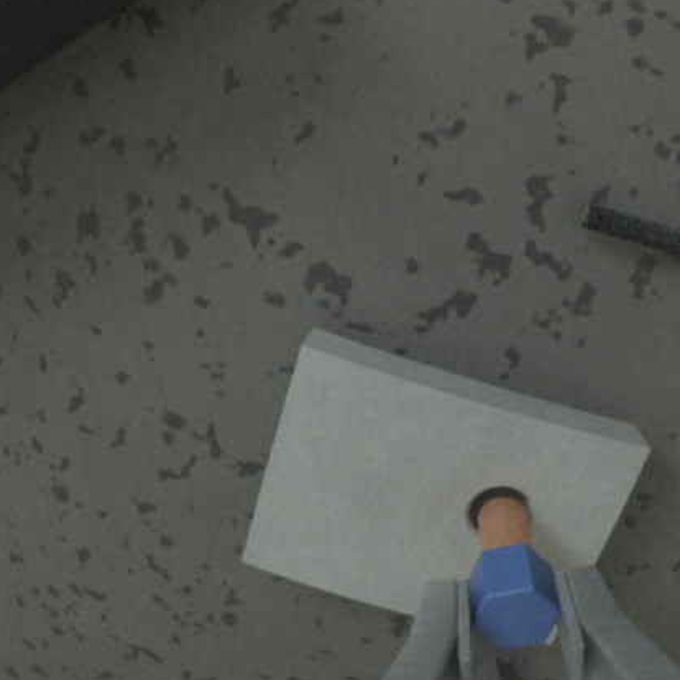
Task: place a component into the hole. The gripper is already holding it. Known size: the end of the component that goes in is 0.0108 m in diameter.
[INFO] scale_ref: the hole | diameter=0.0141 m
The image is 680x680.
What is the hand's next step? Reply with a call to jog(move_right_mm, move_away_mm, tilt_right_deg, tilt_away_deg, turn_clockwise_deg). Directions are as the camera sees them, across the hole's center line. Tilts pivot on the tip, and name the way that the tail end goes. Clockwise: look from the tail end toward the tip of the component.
jog(-0.4, 0.1, 0, 0, 0)
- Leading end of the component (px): x=502, y=517
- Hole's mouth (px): x=500, y=514
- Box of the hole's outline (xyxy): [468, 489, 530, 539]
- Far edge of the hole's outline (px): x=503, y=539
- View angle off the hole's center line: 32.2 deg
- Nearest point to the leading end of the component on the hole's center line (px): x=500, y=517
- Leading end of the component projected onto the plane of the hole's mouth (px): x=501, y=514
